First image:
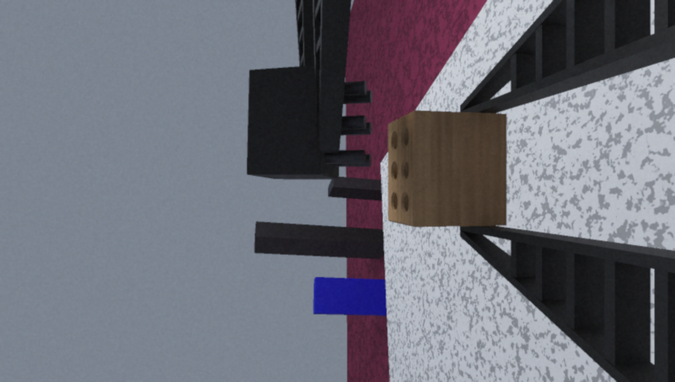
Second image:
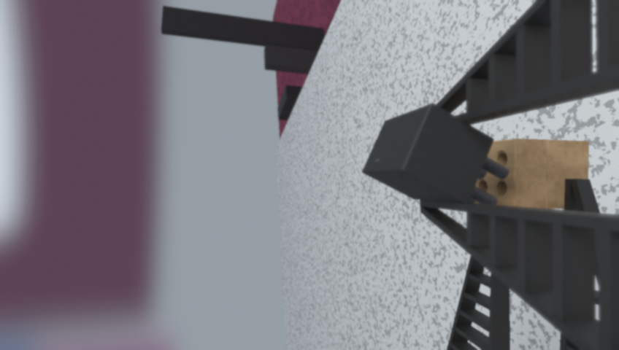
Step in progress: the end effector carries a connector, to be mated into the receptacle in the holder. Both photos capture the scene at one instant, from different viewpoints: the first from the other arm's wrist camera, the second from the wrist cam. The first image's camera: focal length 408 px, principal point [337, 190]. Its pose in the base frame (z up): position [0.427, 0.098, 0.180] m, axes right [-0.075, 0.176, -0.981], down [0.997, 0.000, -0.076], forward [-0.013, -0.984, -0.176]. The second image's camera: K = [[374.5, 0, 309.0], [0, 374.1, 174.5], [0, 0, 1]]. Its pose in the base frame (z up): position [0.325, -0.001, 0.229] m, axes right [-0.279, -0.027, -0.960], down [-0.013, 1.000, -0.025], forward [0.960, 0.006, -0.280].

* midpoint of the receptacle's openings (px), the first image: [399, 170]
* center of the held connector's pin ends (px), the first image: [368, 125]
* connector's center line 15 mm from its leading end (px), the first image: [308, 127]
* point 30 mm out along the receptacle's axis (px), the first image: [280, 169]
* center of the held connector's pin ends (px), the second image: [476, 187]
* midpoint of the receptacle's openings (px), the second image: [481, 173]
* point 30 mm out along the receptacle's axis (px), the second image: [389, 172]
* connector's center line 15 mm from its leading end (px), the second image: [431, 163]
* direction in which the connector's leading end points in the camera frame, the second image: [0.88, 0.44, 0.20]
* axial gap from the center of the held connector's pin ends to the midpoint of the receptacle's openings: 9.3 mm
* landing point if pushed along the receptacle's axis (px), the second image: [506, 187]
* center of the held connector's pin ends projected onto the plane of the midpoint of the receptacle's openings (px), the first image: [404, 126]
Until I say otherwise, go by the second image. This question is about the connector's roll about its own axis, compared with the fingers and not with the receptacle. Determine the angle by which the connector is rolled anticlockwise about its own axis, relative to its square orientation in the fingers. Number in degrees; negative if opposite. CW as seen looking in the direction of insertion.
0
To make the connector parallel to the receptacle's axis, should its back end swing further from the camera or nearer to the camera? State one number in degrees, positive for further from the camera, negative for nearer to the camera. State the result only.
1
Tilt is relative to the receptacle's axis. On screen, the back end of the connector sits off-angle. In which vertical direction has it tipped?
Up
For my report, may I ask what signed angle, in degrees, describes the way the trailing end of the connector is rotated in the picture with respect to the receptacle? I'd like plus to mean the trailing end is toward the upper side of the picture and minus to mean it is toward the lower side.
+25°
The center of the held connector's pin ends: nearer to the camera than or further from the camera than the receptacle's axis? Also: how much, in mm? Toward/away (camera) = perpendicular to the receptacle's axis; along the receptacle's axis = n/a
10.5 mm nearer
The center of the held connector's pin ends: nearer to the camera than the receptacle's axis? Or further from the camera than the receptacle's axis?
nearer
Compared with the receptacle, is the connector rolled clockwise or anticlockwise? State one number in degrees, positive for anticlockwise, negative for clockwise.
2
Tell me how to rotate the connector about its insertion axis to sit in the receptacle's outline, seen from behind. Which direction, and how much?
Clockwise, 2 degrees
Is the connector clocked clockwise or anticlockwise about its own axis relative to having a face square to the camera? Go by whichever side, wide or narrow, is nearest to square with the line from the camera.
anticlockwise
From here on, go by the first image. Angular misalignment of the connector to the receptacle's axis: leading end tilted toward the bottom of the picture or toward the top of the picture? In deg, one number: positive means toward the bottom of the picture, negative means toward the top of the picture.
-2
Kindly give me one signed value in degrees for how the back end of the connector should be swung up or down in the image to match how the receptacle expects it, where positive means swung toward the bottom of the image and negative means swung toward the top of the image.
-2°
